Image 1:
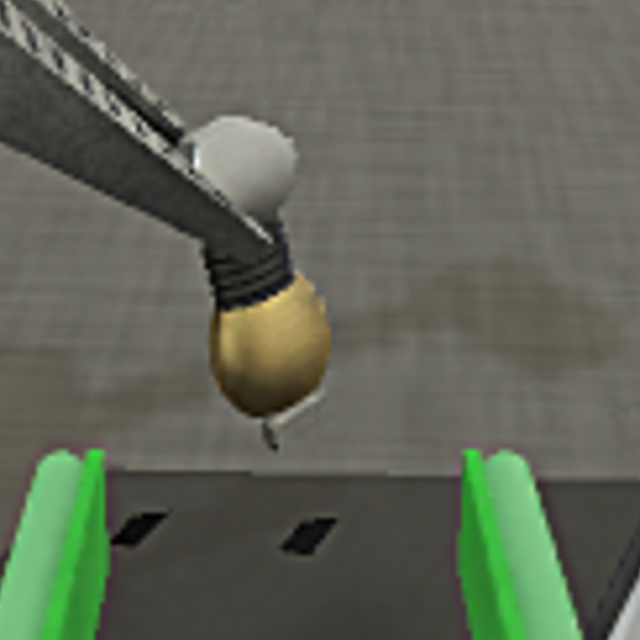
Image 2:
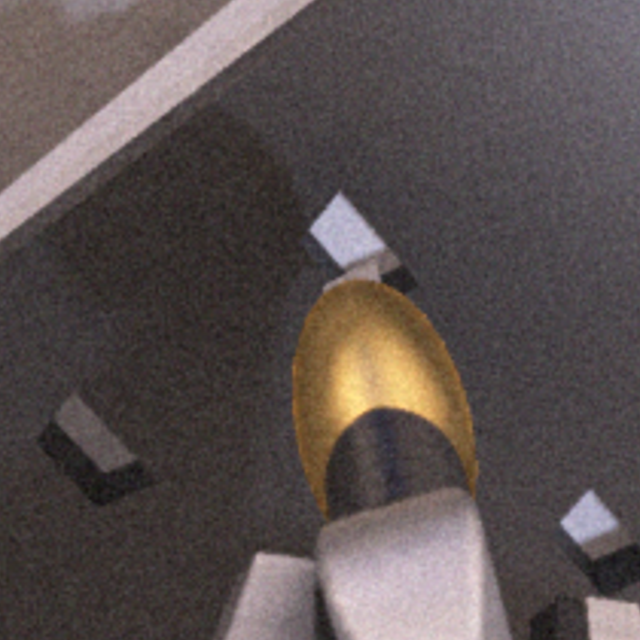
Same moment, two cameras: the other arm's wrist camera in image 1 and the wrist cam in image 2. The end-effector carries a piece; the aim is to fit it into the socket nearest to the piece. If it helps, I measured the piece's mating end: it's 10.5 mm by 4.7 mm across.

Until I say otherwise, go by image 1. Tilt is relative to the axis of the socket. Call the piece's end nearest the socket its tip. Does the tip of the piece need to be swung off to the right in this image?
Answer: No.
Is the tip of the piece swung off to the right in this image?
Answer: Yes.
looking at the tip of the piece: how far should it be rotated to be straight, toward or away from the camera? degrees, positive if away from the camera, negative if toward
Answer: -4.1°
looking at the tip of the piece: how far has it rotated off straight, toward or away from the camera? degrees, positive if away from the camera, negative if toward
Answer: +4.1°
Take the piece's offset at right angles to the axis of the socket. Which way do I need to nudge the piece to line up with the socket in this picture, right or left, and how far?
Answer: Left, 1.5 mm
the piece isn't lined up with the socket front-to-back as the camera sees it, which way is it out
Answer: back, away from the camera
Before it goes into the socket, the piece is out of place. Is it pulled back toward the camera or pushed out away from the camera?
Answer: Pushed out
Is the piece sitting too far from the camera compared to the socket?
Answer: Yes
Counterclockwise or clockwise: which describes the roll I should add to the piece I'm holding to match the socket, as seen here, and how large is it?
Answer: Counterclockwise, 24.0°.
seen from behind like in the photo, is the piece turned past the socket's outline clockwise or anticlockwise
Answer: clockwise
